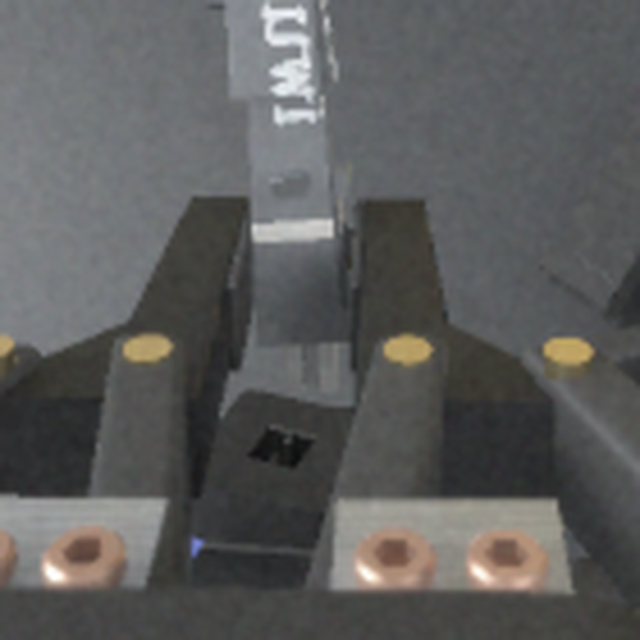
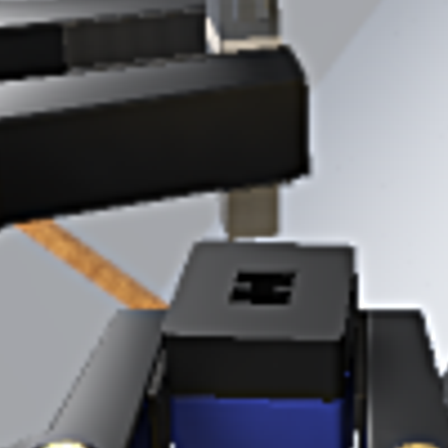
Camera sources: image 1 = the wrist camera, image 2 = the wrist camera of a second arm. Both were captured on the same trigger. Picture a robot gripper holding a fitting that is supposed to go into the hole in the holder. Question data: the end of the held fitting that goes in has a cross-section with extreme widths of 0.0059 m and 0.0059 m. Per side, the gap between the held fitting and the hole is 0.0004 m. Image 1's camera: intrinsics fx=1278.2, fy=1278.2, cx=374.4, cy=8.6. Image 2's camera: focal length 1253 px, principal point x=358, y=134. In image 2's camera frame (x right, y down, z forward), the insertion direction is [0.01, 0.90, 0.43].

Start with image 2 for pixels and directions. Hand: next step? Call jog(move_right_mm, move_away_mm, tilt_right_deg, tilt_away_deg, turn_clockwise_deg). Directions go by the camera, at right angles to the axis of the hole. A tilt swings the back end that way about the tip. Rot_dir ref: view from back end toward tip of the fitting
jog(1.3, 4.9, -1, -4, 20)

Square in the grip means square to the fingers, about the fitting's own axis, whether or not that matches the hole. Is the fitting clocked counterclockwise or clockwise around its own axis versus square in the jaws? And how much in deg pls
0.1 deg clockwise

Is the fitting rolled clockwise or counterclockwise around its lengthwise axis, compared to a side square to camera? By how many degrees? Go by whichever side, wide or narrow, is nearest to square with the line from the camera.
Hard to tell from this view: probably between 9.0 deg clockwise and 31.0 deg counterclockwise. A closer look or another angle would help.

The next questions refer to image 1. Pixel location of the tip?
x=315, y=382

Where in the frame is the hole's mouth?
x=282, y=446

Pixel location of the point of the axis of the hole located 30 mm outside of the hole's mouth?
x=275, y=239

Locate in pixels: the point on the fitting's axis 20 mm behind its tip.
x=300, y=238

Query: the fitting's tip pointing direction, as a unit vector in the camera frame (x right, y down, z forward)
[0.08, 0.96, 0.26]

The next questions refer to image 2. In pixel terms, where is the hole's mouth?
x=263, y=287

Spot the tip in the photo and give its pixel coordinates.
x=249, y=228

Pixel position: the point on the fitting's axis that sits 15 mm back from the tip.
x=244, y=102

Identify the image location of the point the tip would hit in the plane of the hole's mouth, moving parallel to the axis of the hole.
x=254, y=310

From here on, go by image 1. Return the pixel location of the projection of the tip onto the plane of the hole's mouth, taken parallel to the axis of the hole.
x=316, y=456

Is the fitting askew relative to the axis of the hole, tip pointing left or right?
right
